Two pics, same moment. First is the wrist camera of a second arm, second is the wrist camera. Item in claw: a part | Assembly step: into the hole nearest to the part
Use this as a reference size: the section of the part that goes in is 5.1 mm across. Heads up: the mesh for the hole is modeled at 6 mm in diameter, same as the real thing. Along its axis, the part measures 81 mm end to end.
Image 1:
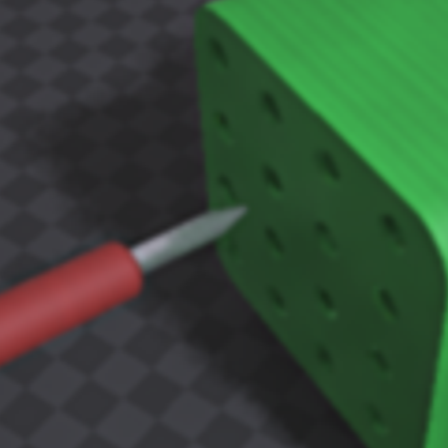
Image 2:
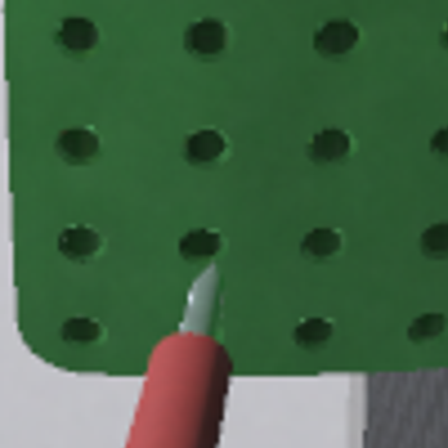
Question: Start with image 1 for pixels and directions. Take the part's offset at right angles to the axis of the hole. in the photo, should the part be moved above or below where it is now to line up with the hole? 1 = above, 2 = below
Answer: 1
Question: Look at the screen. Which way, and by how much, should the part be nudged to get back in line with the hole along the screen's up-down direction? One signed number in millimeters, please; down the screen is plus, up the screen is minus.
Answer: -2.8 mm
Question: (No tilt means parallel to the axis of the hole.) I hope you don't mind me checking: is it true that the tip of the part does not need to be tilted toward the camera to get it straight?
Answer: No
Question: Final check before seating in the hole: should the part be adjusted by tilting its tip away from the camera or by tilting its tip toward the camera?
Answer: It should be adjusted by tilting its tip 11° toward the camera.
